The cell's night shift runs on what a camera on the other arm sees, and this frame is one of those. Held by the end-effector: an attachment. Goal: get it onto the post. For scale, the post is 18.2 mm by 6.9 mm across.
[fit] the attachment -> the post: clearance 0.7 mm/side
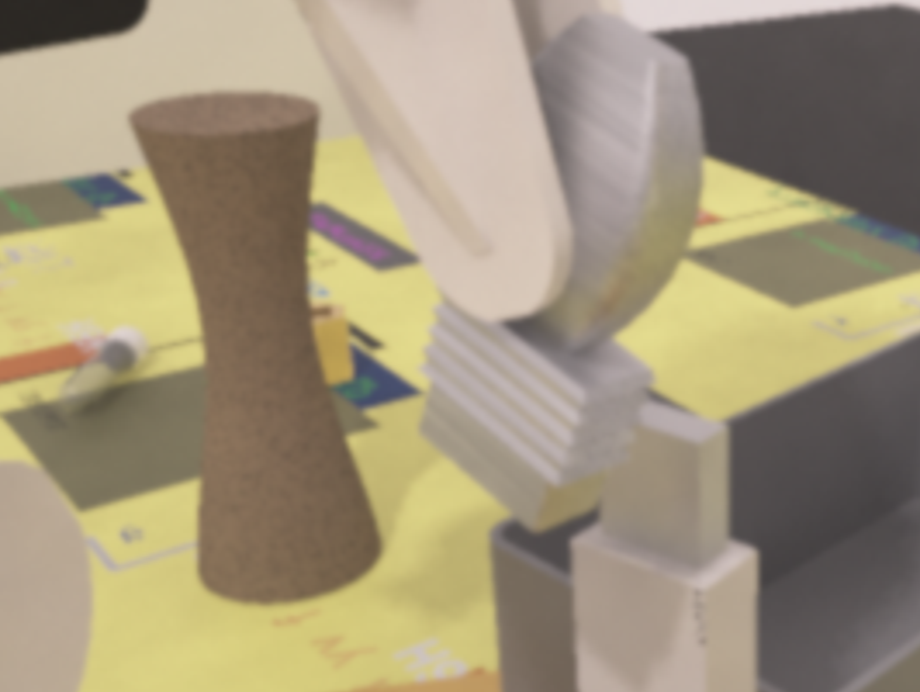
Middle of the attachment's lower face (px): (506, 470)
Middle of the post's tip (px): (661, 417)
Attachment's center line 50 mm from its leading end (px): (614, 109)
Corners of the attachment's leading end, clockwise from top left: (414, 432), (481, 411), (598, 508), (533, 535)
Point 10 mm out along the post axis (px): (660, 353)
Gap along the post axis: 4.0 mm
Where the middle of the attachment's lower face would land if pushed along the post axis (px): (508, 498)
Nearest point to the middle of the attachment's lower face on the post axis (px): (661, 392)
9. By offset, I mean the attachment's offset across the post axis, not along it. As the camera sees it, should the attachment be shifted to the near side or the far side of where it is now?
the far side
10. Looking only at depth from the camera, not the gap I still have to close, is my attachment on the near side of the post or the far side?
It's on the near side.
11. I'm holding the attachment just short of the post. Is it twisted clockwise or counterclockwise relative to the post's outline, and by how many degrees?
Clockwise, 5 degrees.
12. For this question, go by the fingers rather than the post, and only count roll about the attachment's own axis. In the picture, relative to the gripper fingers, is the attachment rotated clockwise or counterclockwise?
It's rotated clockwise.
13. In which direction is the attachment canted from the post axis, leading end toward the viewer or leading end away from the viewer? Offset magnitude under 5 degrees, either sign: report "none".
Away
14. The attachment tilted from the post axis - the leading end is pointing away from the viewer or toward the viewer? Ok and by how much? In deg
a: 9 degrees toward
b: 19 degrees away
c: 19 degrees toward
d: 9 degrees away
d
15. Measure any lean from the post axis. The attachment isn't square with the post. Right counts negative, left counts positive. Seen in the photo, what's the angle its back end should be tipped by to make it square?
17°
